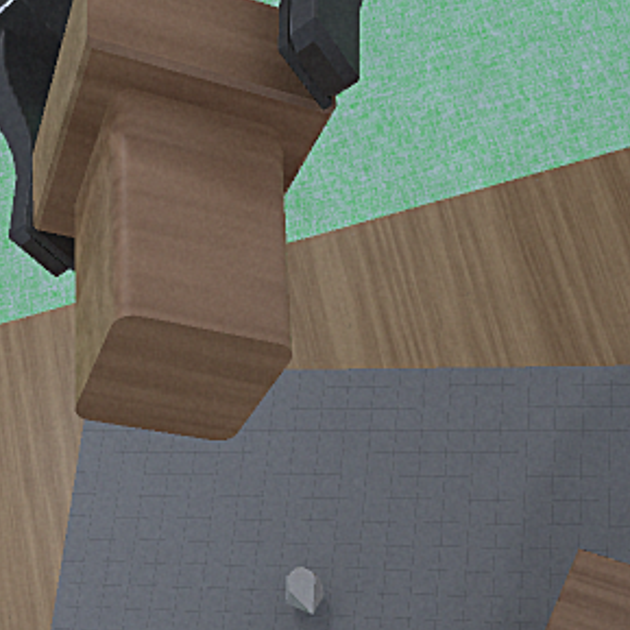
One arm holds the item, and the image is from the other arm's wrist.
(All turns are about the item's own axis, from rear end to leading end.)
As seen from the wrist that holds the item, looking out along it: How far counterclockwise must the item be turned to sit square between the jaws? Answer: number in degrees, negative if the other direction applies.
31.0
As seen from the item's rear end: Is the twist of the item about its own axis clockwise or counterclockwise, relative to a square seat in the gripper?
Clockwise
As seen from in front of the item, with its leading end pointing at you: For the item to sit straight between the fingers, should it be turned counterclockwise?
No
